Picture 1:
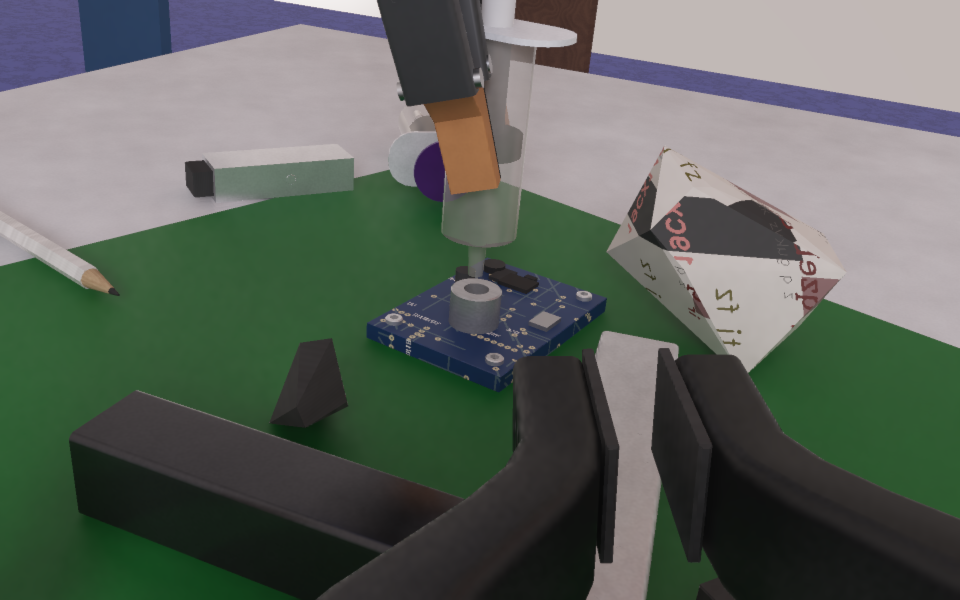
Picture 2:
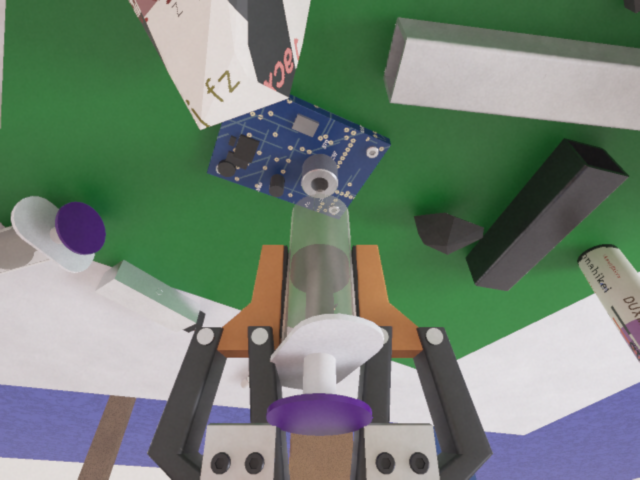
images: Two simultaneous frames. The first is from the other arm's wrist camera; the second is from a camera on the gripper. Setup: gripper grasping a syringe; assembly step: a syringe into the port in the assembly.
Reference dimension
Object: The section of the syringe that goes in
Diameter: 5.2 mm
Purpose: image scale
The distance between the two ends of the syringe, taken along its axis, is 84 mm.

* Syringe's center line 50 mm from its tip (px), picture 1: [490, 99]
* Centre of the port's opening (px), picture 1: [476, 288]
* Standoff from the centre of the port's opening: 4.6 mm
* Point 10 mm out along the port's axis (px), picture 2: [319, 201]
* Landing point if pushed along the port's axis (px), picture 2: [320, 186]
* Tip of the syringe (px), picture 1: [475, 274]

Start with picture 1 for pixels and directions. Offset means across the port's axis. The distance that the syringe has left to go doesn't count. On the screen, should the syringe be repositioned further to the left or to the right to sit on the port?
It should be repositioned further to the right.

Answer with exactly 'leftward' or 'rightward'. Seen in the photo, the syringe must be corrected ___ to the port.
rightward
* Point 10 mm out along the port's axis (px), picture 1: [479, 256]
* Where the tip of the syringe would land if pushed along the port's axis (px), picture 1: [473, 288]
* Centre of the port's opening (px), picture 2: [319, 184]
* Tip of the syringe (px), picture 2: [320, 193]
